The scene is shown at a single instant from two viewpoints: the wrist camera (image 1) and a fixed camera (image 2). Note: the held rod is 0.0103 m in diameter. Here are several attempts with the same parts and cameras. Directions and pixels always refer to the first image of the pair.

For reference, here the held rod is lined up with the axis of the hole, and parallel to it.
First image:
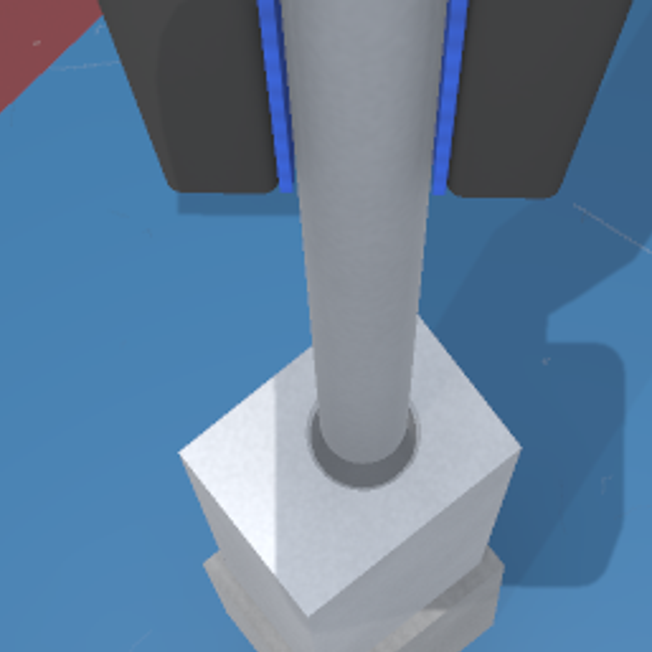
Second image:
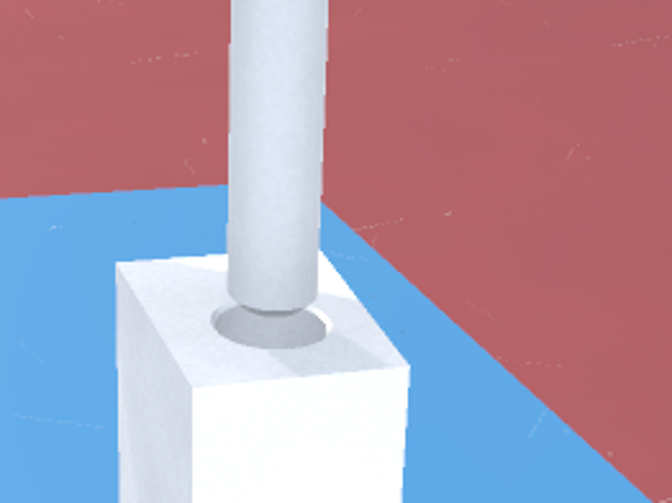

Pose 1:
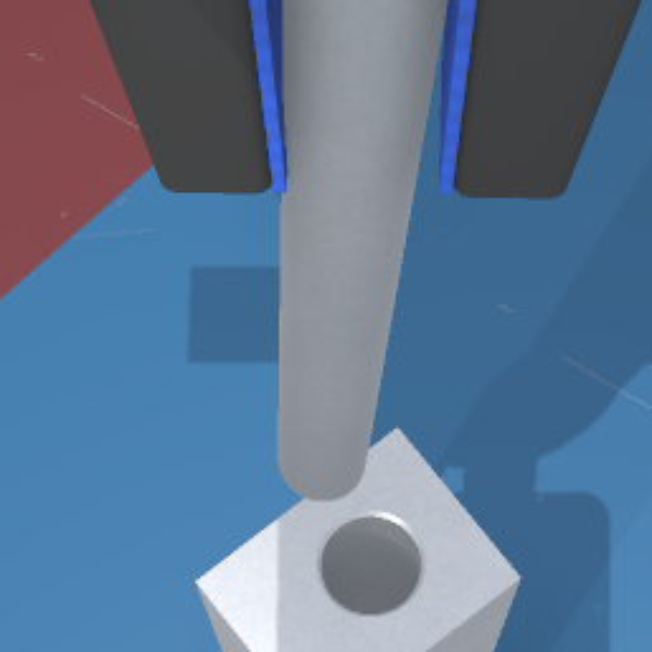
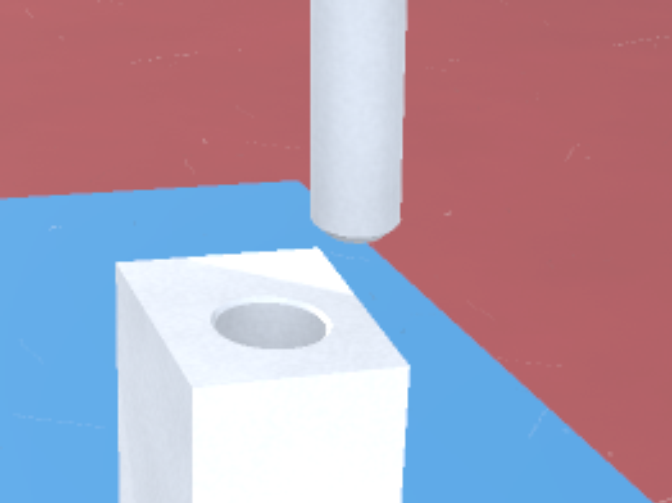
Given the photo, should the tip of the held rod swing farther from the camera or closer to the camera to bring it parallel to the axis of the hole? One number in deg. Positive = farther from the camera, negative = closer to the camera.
0
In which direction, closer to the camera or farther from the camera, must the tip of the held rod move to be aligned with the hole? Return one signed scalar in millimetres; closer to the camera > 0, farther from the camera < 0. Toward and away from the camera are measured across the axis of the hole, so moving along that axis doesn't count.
8

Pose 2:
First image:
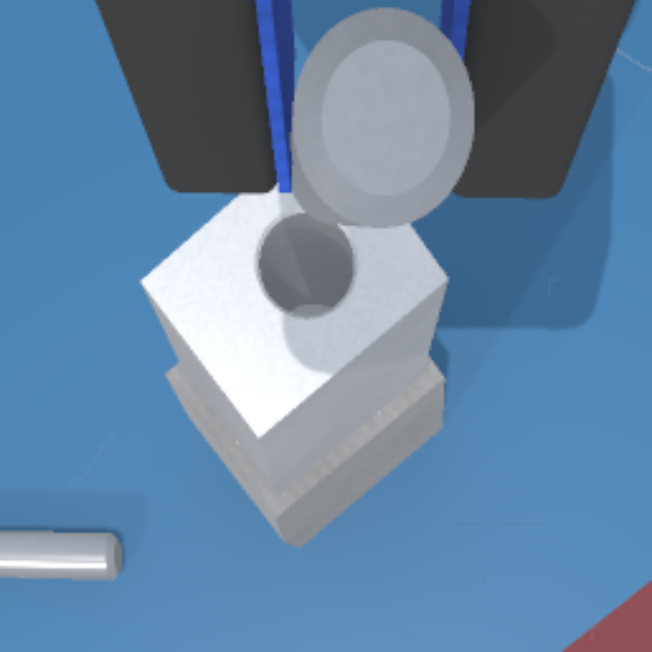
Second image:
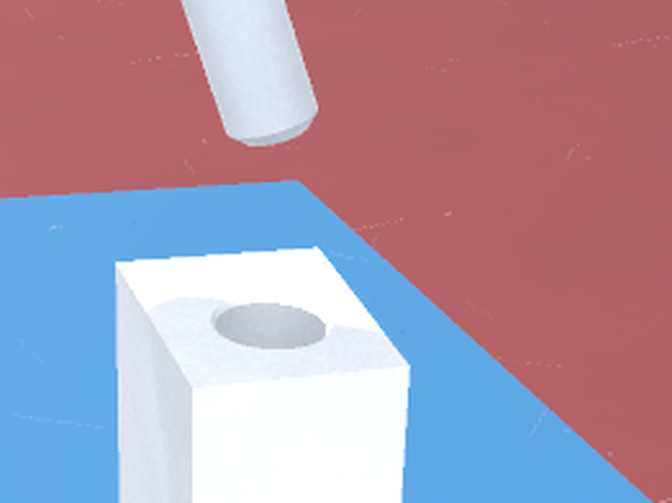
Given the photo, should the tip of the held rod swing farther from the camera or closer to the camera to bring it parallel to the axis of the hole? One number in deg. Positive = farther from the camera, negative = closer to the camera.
-20
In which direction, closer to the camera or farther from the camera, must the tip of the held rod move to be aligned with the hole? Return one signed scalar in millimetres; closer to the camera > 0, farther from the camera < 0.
1
